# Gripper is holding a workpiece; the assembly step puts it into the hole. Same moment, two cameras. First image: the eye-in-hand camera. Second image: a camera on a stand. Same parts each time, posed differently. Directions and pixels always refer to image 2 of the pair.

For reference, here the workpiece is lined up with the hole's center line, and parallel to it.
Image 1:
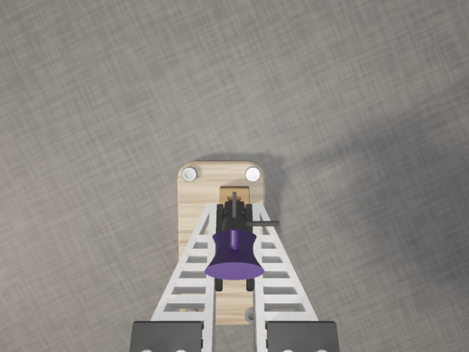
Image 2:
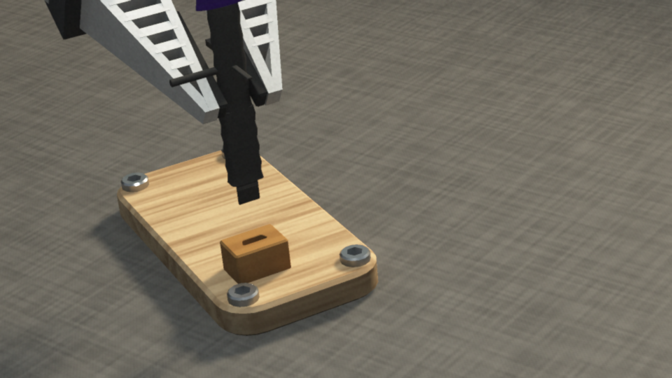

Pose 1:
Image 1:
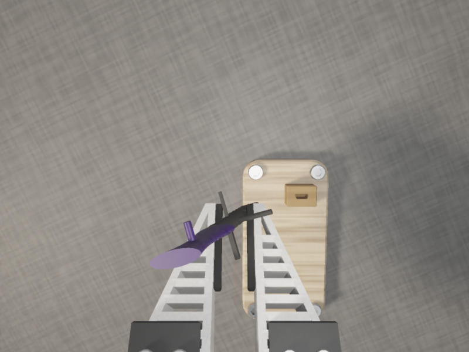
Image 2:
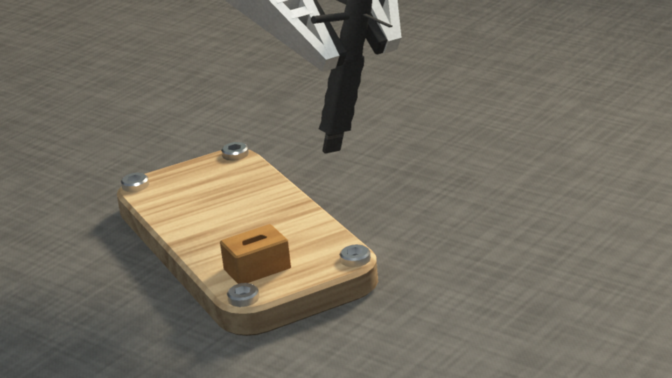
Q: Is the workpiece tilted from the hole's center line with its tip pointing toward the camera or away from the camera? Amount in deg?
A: Toward, 4 degrees
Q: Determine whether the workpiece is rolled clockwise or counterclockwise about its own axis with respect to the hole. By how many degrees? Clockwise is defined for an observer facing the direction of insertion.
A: Counterclockwise, 18 degrees
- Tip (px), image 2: (330, 151)
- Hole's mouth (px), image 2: (253, 239)
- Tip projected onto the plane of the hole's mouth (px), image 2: (336, 207)
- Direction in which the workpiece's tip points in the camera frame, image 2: [-0.18, 0.91, 0.38]
